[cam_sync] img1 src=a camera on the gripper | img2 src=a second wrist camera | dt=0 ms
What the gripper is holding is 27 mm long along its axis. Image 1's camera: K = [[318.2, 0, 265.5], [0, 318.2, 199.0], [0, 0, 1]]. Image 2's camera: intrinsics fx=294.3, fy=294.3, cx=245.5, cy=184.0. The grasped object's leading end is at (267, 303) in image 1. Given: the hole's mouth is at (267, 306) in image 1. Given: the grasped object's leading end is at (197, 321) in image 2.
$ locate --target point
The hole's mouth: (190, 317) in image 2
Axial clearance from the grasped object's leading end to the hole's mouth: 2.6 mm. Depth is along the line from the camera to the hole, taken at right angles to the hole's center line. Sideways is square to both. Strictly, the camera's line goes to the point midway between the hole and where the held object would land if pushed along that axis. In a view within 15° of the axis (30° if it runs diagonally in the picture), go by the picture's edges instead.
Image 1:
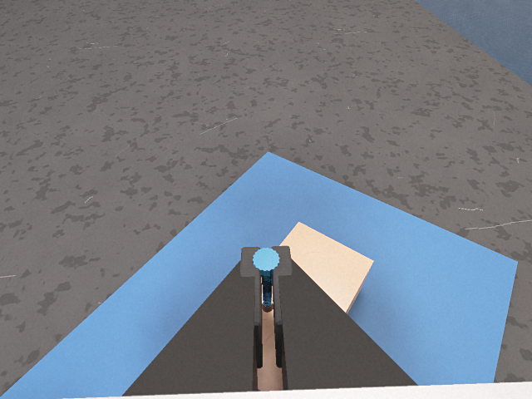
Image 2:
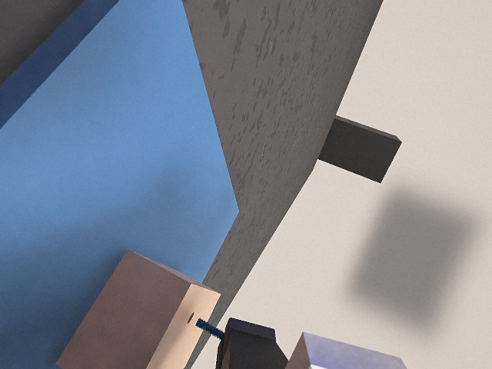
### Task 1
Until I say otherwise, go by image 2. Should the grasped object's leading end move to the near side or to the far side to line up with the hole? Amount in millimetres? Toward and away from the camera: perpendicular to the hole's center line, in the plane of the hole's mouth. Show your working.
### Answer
Image 2: tip at (197, 321), hole at (190, 317)
Image 1: tip at (267, 303), hole at (267, 306)
Let g be the gap along the axis, d the offset away from image 2's camera, and s the offset downward in image 2
s ≈ 0.0 mm
In image 2 it looks 2.6 mm out along the axis: 0.98 g + 0.2 d = 2.6
In image 1 it looks 0.1 mm across the axis (right is positive): 0.68 d + 0.73 s = 0.1
Solving: g = 2.6 mm, d = 0.1 mm
Answer: 0.1 mm to the near side
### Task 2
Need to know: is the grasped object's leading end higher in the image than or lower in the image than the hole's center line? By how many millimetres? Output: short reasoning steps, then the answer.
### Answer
Tip at (197, 321), hole at (190, 317)
Gap along the axis ≈ 2.6 mm
Pushed straight in, it lands at (190, 317)
Its miss has a component of 0.1 px toward the bottom of the picture
Scale that way ≈ 3.36 px/mm
Offset = 0.1 / 3.36 = 0.0 mm
Answer: 0.0 mm
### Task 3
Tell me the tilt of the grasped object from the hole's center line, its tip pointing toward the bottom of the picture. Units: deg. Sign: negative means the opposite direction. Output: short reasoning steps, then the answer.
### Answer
Tip at (197, 321)
10 mm back along its center line: (224, 337)
If it were straight, that would be at (224, 337)
The difference has a component of 0.1 px toward the top of the picture
At about 3.48 px/mm, that's 0.1 / 3.48 = 0.0 mm
Its back end leans asin(0.0 / 10) = 0° that way
Answer: 0
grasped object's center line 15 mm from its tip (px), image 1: (266, 281)
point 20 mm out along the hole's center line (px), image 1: (266, 276)
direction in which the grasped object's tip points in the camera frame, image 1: [0.02, 0.67, 0.74]
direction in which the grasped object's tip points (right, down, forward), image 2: [-0.90, -0.38, 0.23]
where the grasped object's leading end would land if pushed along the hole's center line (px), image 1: (267, 306)
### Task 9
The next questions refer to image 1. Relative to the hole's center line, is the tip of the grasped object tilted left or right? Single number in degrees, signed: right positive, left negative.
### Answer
0
